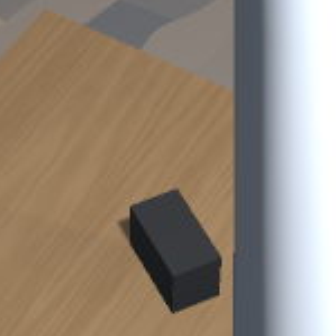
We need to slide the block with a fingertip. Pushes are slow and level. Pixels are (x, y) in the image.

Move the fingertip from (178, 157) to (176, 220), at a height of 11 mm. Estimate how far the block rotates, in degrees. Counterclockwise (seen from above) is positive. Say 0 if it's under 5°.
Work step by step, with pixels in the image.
In the image, it goes mostly down.
The center of mass is at (174, 250).
The push's line passes through the center of mass.
Pushing down, through the center of mass, slides it with almost no turn.
Answer: 0
